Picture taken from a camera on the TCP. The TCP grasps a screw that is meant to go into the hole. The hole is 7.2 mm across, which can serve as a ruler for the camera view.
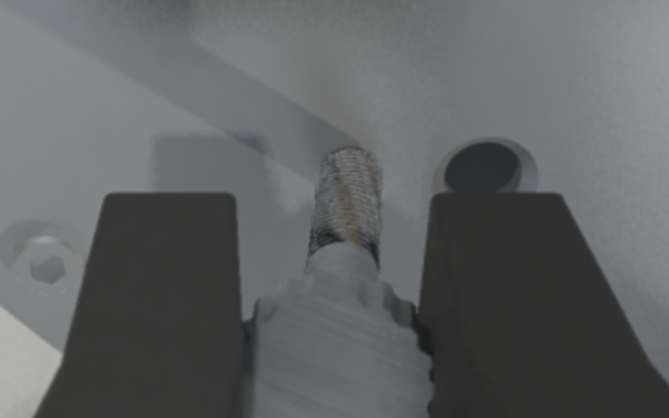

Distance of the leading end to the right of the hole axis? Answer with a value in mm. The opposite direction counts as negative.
-11.6
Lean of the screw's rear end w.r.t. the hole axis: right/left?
Left
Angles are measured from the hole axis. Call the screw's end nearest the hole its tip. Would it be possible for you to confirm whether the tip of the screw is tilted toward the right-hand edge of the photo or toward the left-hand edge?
It is tilted toward the right-hand edge.
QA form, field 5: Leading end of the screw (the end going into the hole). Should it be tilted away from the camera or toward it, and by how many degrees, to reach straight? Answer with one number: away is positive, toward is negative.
-10°
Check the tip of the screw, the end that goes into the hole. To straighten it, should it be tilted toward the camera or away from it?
Toward the camera
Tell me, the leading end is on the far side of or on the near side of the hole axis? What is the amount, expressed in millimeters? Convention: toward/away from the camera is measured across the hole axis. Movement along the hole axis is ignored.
4.8 mm to the near side
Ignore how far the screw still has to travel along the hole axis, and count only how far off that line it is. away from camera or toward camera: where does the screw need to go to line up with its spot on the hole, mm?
away from camera, 4.8 mm
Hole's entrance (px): (484, 183)
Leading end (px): (350, 178)
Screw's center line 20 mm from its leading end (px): (341, 277)
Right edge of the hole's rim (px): (524, 174)
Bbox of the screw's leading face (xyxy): [318, 148, 382, 208]
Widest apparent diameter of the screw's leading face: 65 px
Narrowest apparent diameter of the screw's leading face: 60 px
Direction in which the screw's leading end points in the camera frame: [0.13, -0.49, 0.86]
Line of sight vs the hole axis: 34°
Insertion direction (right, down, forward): [0.00, -0.62, 0.78]
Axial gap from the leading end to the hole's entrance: 1.6 mm
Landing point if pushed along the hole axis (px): (348, 168)
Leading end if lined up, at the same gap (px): (487, 192)
